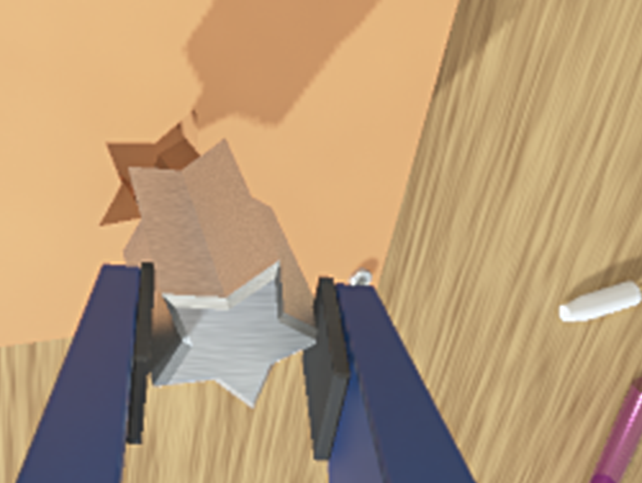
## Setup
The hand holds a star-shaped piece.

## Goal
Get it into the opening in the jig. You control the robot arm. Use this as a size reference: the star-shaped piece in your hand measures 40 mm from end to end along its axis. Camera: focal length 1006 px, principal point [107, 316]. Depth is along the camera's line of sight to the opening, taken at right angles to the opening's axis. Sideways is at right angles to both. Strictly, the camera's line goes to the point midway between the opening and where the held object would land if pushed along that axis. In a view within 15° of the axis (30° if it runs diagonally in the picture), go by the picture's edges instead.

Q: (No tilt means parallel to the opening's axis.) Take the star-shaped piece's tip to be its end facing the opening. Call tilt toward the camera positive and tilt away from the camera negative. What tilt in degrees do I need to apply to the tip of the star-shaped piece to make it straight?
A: +7°
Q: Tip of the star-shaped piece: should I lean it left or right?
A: Left.
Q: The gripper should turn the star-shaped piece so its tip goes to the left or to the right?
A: So the tip goes to the left.
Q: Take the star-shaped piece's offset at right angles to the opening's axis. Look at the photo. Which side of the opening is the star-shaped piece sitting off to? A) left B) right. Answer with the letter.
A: B
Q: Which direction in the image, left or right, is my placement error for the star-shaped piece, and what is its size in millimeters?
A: Right, 1.2 mm
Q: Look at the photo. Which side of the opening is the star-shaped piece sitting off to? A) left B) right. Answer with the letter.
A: B
